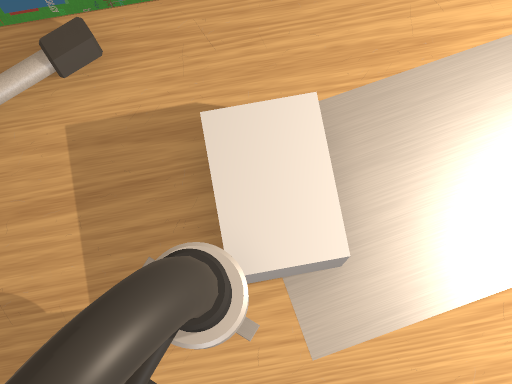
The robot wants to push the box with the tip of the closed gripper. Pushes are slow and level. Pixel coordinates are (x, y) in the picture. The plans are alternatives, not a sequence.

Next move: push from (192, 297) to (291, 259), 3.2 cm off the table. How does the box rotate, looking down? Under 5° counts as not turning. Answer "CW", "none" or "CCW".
CCW

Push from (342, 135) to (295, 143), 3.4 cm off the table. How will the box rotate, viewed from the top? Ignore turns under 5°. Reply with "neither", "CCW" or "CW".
CCW

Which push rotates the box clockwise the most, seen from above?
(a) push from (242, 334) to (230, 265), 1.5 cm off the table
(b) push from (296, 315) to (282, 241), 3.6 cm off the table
(a)
